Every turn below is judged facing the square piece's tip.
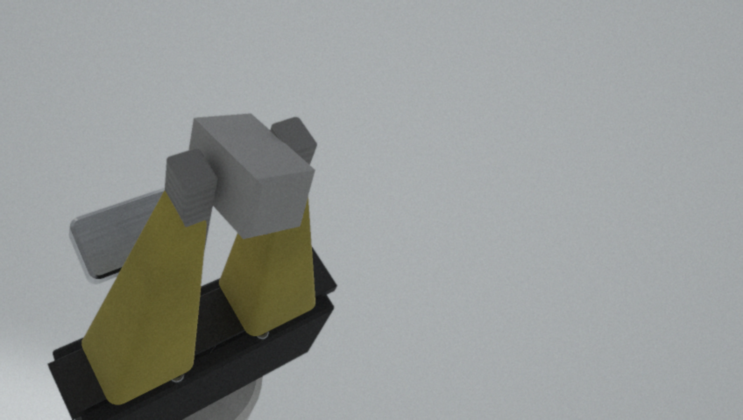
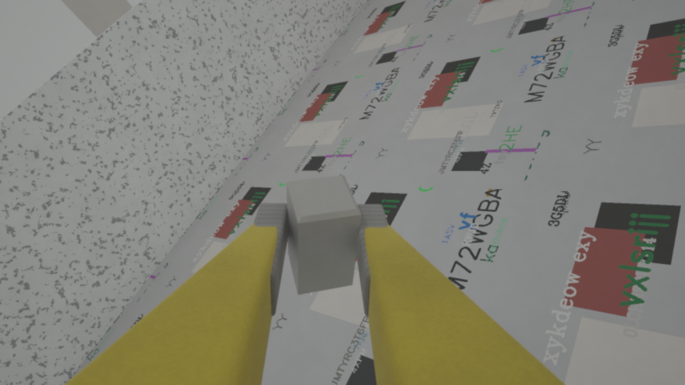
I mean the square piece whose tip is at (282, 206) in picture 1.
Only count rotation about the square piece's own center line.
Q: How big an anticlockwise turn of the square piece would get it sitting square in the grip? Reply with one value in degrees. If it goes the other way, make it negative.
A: 14
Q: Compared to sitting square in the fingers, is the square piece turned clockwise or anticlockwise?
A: clockwise
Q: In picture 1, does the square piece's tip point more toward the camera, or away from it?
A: toward
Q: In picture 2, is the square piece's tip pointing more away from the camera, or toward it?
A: away
